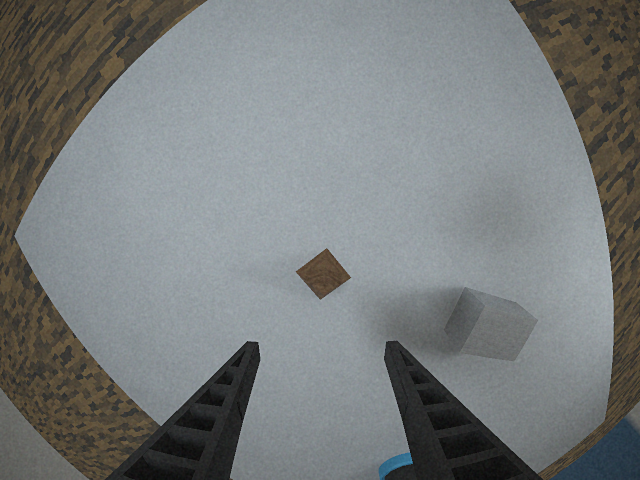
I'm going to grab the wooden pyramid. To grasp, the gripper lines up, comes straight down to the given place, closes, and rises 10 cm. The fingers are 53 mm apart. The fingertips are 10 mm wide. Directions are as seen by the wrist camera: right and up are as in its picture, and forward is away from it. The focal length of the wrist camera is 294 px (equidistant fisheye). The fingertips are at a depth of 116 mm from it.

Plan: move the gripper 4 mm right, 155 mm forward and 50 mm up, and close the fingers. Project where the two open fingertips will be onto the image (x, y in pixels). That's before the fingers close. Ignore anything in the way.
(296, 236) and (353, 236)

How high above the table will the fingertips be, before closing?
4 mm

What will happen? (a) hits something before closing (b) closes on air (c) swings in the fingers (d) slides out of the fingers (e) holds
b
